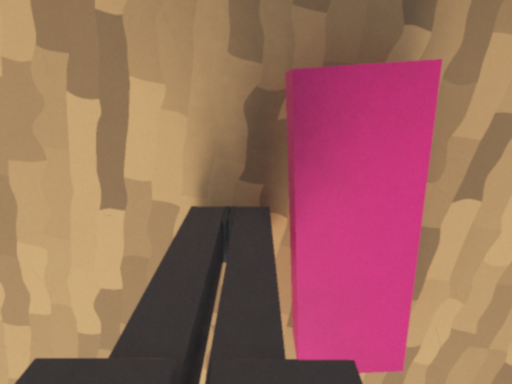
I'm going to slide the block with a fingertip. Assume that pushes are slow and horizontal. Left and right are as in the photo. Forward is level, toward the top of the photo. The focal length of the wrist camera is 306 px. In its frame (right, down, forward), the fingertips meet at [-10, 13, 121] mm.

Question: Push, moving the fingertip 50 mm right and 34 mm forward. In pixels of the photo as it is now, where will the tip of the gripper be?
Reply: [369, 138]

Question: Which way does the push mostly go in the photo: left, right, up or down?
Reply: right

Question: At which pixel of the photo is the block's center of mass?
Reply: [347, 231]

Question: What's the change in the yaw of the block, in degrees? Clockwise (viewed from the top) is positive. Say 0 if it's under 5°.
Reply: 35
